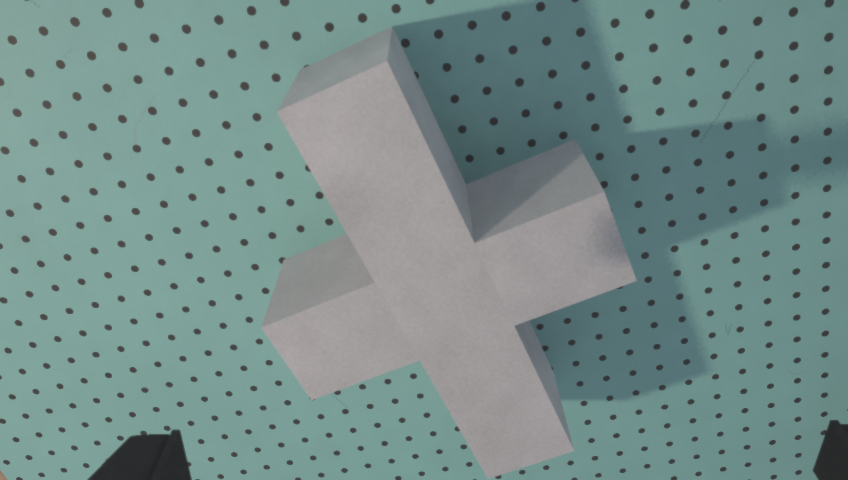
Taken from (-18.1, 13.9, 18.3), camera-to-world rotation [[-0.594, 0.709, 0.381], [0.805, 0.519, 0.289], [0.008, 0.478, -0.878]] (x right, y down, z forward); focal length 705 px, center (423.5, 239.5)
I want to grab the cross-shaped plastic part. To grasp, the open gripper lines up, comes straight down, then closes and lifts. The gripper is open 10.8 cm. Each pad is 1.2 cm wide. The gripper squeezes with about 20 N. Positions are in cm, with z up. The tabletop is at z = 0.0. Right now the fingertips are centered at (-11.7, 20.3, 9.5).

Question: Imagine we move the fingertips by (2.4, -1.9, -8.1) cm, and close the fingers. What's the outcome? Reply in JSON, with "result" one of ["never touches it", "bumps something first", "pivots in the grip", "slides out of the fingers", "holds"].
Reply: {"result": "bumps something first"}
